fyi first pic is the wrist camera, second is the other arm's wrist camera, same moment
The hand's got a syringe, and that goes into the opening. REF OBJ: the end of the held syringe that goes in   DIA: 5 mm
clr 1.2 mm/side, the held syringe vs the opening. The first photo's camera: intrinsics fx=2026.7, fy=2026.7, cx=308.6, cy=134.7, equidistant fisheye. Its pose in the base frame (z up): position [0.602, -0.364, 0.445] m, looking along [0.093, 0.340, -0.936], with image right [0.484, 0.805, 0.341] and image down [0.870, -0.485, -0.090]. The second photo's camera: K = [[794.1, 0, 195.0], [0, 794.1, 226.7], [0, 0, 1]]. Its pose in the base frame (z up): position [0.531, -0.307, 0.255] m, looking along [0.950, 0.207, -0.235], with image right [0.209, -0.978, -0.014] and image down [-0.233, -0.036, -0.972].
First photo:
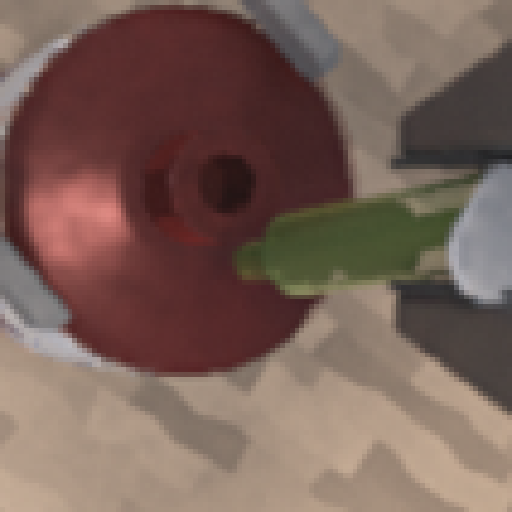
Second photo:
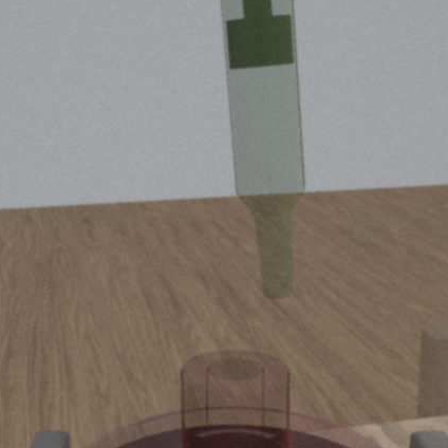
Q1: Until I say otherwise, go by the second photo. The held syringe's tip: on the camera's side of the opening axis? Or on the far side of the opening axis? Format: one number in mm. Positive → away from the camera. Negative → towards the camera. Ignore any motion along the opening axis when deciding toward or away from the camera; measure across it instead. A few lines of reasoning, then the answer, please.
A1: The second photo: tip at [278, 294], opening at [235, 368]
The first photo: tip at [249, 261], opening at [226, 183]
Let g be the gap along the axis, d the offset away from the second photo's camera, and s the offset to the right in the second photo
s ≈ 5.7 mm
In the second photo it looks 10.0 mm out along the axis: 0.92 g + 0.38 d - 0.01 s = 10.0
In the first photo it looks 9.4 mm across the axis (down is positive): 0.87 d + 0.49 s = 9.4
Solving: g = 7.8 mm, d = 7.6 mm
Answer: 7.6
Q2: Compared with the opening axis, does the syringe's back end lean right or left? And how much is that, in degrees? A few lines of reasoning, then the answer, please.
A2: Tip at [278, 294]
30 mm back along its center line: [261, 70]
If it were straight, that would be at [280, 69]
The difference has a component of 18.5 px left
At about 7.86 px/mm, that's 18.5 / 7.86 = 2.4 mm
Its back end leans asin(2.4 / 30) = 5° that way, so its tip points right
Answer: 5° left
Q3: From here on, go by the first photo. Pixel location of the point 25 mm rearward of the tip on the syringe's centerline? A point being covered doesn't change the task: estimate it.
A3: [340, 246]
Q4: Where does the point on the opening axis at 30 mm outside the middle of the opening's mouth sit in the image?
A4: [316, 170]
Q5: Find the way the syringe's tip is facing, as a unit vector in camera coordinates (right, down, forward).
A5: [-0.41, 0.12, 0.90]
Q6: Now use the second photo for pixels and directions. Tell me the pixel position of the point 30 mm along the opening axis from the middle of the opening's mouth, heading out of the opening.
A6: [234, 135]
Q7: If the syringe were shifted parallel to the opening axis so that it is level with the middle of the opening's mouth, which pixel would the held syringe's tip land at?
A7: [277, 348]
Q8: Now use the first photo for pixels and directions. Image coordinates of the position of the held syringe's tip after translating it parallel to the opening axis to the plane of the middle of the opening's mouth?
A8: [228, 262]
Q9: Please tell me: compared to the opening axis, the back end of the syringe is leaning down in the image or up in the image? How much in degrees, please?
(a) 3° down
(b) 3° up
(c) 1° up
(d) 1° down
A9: b
